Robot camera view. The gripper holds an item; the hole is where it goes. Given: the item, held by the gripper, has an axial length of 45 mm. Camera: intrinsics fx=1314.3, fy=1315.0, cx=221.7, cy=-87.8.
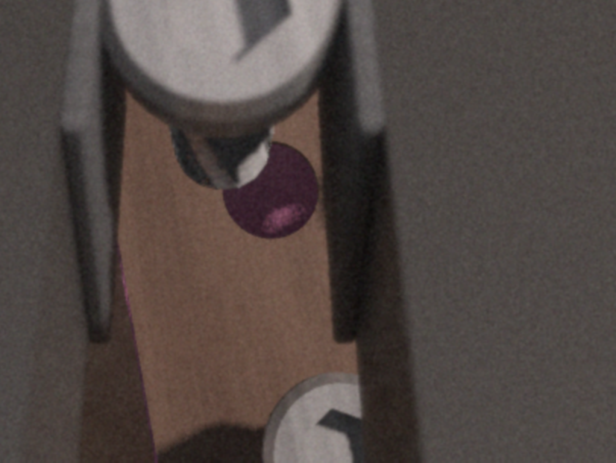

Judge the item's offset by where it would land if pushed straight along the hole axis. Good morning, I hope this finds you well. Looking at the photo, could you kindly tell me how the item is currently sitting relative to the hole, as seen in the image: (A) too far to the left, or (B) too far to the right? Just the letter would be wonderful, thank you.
A
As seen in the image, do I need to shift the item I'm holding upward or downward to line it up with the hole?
downward
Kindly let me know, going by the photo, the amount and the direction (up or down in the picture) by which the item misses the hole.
Up, 1 mm
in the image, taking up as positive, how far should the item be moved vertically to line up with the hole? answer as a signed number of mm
-1 mm
